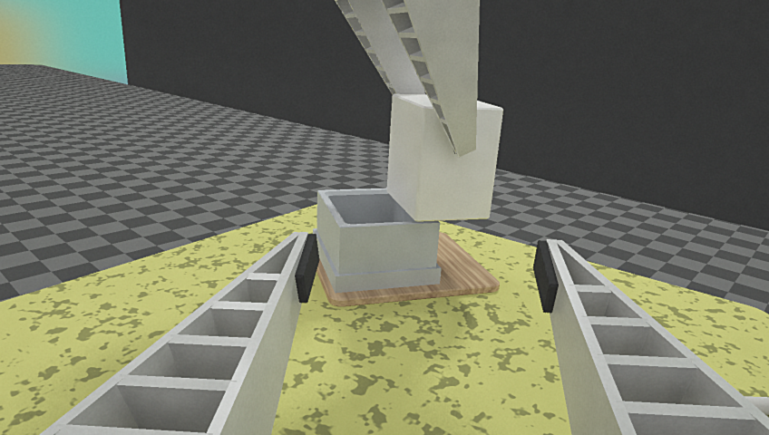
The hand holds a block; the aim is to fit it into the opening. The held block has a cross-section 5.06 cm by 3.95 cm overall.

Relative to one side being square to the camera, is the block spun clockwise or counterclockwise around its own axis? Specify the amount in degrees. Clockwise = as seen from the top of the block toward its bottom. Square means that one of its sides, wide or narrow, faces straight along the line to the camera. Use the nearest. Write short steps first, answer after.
Across its bottom, its midline runs from [400, 205] to [468, 203]
Square to the camera, that would run from [399, 201] to [471, 207]
So it's rolled about 22° counterclockwise
=> 22 deg counterclockwise
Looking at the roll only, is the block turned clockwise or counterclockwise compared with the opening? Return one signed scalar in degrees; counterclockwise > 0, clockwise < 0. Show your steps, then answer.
Across its bottom, its midline runs from [400, 205] to [468, 203]
Matched to the opening, that would run from [400, 205] to [467, 203]
So it's rolled about 1° clockwise
=> -1
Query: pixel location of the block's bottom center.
[434, 204]
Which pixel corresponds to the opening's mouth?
[374, 204]
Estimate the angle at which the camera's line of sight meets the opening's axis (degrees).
72
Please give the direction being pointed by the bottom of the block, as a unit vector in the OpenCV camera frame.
[-0.06, 0.94, 0.32]
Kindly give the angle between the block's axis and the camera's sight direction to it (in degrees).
73
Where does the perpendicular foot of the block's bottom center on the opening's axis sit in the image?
[374, 200]
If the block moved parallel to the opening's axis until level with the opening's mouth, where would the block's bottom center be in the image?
[434, 208]
